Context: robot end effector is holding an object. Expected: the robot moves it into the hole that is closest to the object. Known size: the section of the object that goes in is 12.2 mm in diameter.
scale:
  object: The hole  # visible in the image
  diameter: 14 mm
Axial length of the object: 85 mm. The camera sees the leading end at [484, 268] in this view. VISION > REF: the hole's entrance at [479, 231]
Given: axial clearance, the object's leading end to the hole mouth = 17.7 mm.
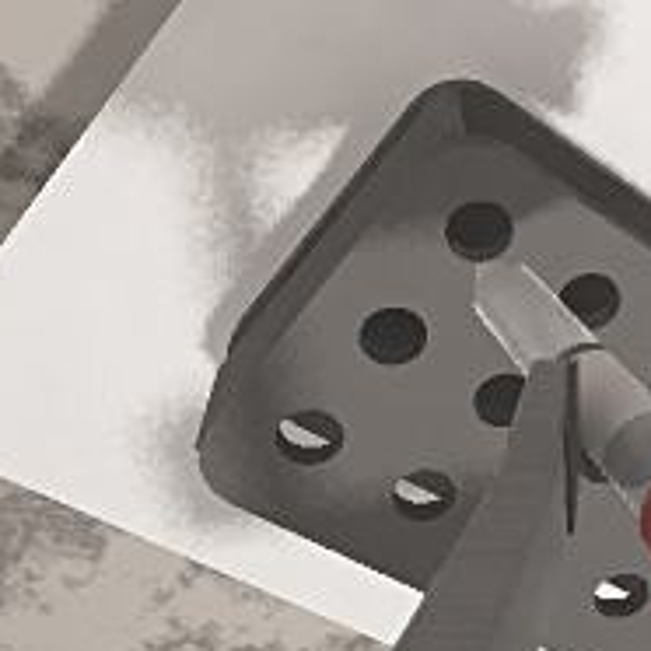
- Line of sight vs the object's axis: 33°
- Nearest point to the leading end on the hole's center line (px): [485, 271]
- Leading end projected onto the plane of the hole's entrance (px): [478, 228]

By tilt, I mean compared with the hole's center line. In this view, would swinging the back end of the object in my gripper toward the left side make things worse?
No

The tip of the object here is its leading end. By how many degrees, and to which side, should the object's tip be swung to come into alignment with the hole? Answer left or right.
17 degrees, right
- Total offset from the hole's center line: 0.7 mm
